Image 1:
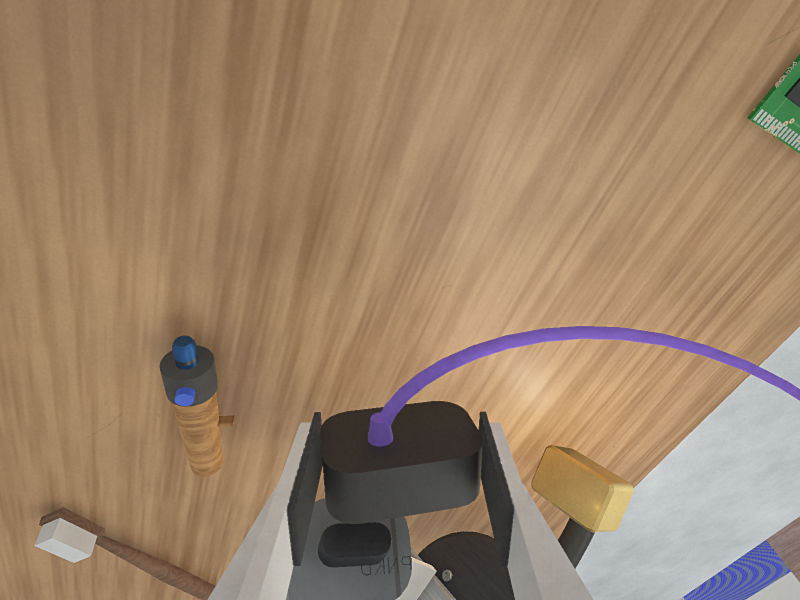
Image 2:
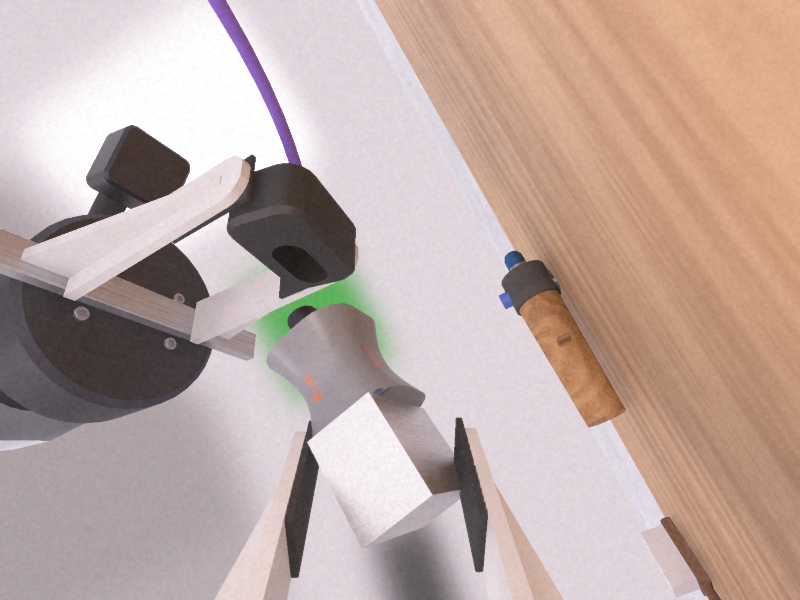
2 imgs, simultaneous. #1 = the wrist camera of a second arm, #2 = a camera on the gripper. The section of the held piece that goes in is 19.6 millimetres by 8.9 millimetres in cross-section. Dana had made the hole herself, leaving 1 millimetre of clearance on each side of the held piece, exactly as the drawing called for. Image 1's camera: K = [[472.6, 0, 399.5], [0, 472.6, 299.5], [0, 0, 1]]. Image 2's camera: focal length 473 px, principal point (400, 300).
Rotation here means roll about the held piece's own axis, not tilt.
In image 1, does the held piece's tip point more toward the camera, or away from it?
toward

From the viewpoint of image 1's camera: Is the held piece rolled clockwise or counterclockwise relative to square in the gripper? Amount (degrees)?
clockwise, 28°

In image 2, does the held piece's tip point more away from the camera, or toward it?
away

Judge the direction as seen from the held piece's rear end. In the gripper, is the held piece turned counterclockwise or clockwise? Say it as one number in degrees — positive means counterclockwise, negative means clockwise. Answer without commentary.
+28
